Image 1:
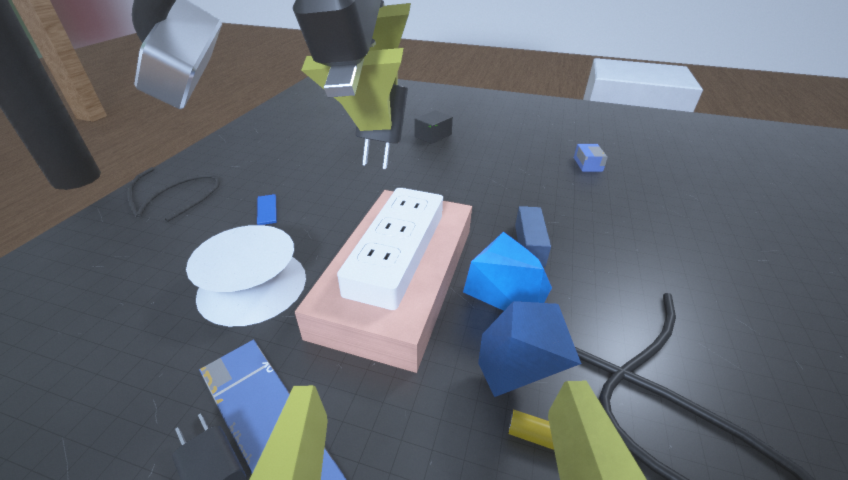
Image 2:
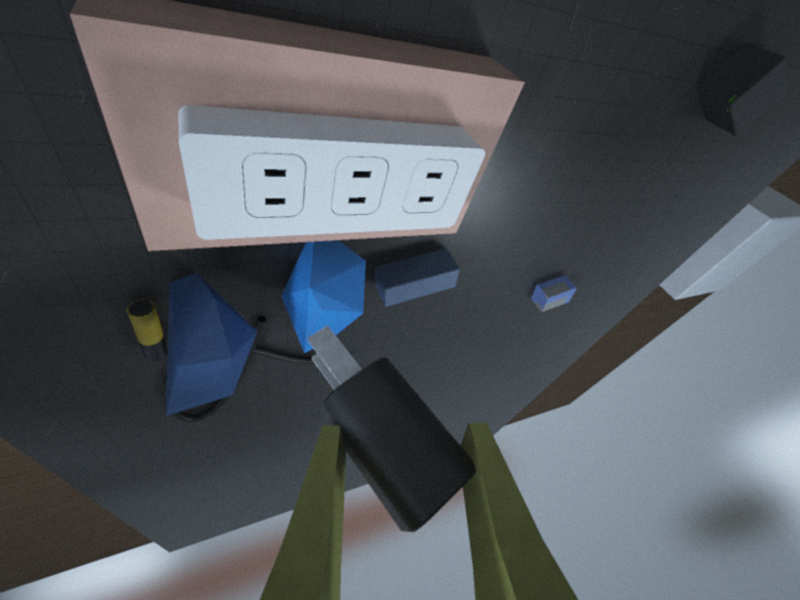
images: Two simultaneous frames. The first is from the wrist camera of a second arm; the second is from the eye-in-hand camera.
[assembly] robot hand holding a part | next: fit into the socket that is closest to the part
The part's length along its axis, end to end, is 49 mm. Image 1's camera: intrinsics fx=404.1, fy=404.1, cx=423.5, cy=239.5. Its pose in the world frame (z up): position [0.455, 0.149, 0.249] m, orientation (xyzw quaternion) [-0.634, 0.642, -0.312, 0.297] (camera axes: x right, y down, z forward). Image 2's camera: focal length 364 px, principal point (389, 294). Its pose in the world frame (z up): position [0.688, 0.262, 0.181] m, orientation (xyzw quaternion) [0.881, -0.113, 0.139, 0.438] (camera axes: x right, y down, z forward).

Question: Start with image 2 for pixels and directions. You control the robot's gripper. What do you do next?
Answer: Swing the part's tail end 19 deg to the left and 8 deg toward the viewer, pivoting on its tip. Roll it 12 deg clockwise, as seen from its tail end. Move the part 0.0016 m toward the viewer. Then push it straight in.

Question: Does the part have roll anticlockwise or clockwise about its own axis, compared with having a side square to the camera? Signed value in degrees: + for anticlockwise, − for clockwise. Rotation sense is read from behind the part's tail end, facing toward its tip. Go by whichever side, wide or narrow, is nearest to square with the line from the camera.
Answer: -11
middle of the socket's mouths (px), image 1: (378, 254)
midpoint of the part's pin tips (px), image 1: (374, 166)
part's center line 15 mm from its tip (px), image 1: (377, 142)
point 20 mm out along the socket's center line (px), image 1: (377, 233)
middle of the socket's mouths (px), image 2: (275, 187)
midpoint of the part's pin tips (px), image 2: (319, 342)
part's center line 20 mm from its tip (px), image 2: (362, 399)
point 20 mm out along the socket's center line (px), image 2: (284, 219)
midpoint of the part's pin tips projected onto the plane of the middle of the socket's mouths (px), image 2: (276, 191)
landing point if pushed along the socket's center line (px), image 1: (381, 254)

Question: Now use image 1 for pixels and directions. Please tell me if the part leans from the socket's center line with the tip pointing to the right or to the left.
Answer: left

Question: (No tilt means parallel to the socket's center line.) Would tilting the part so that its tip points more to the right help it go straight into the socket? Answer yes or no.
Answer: yes
